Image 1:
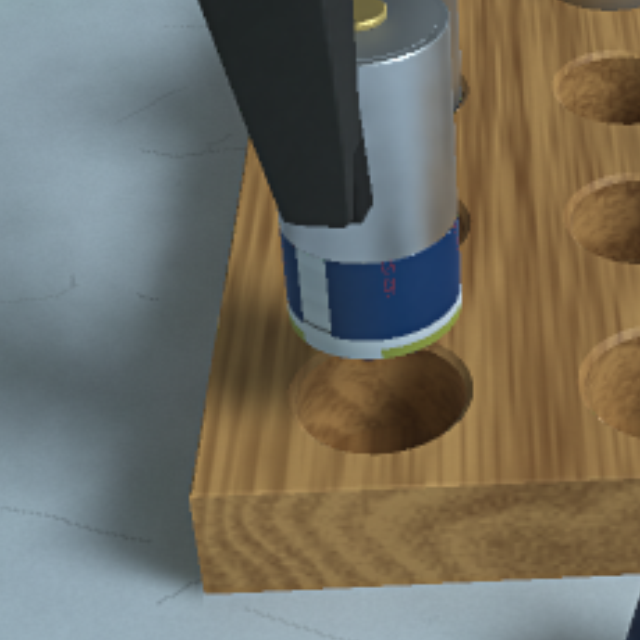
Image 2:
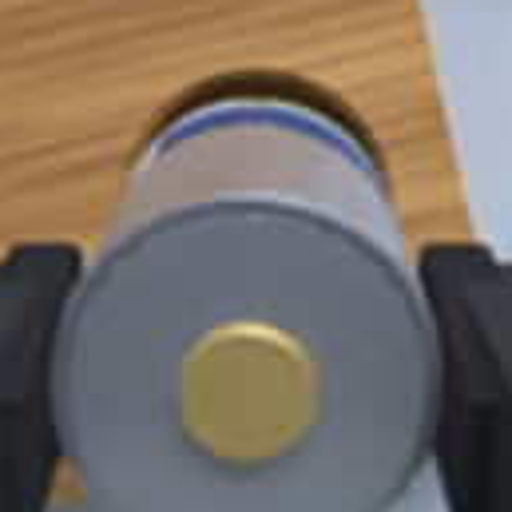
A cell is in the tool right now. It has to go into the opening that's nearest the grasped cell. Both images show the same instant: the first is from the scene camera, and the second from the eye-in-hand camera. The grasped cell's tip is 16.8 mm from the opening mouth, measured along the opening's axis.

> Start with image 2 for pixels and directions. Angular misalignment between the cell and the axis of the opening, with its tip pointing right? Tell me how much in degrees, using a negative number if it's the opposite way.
0
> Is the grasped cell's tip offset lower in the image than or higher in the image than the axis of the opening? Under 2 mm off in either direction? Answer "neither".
neither
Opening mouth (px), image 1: (380,391)
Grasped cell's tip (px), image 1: (375,307)
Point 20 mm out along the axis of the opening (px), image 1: (373,289)
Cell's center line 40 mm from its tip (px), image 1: (358,79)
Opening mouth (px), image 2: (255,205)
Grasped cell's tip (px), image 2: (254,235)
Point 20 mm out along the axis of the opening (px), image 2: (254,244)
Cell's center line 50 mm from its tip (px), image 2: (246,390)
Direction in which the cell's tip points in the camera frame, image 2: [0.00, -0.21, 0.98]
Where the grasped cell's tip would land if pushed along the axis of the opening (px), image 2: (255,203)
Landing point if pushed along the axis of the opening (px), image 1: (382,391)
